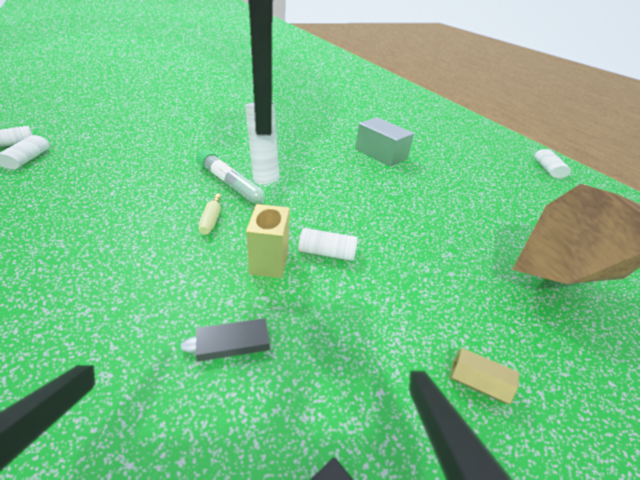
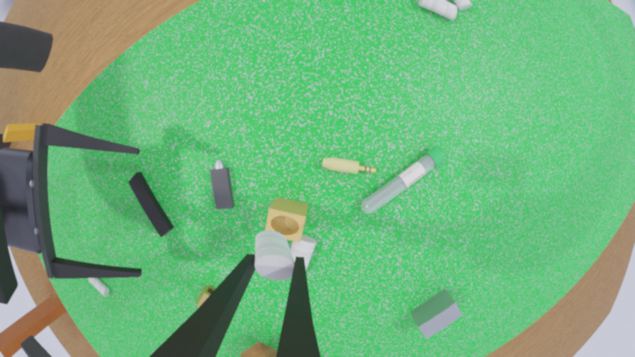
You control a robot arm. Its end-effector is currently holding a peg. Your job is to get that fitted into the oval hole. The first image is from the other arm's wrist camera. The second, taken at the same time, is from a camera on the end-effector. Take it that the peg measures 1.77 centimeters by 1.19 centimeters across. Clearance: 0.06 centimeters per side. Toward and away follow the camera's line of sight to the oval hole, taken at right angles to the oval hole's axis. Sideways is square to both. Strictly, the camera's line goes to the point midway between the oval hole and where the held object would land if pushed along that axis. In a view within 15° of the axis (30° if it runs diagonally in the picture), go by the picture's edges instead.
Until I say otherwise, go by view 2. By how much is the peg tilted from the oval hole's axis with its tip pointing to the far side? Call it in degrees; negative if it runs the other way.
9

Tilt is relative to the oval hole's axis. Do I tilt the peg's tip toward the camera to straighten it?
Yes.

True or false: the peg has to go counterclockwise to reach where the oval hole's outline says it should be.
True.

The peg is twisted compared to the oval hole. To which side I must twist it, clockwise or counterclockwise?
Counterclockwise

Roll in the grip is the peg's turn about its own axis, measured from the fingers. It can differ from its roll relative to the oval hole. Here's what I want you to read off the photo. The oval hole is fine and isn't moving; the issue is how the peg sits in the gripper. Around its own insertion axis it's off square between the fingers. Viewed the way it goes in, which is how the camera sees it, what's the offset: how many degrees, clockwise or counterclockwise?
15 degrees clockwise

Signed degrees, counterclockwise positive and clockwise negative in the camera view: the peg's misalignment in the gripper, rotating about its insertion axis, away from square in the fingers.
-15°

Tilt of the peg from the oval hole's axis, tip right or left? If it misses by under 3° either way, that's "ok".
Left

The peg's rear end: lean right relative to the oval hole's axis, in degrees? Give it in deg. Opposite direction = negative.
11

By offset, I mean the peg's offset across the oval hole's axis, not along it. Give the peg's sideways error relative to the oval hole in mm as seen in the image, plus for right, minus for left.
-3.7 mm
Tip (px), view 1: (266, 178)
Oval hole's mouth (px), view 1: (268, 218)
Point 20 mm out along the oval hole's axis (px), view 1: (268, 186)
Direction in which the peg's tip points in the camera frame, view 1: [0.02, 0.89, 0.45]
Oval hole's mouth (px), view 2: (284, 225)
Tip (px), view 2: (271, 240)
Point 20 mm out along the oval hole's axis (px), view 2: (279, 237)
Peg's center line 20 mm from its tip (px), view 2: (273, 255)
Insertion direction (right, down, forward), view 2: [0.00, -0.15, 0.99]
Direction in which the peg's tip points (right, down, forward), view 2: [-0.24, -0.08, 0.97]
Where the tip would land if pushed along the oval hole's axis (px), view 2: (279, 224)
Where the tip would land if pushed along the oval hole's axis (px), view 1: (267, 222)
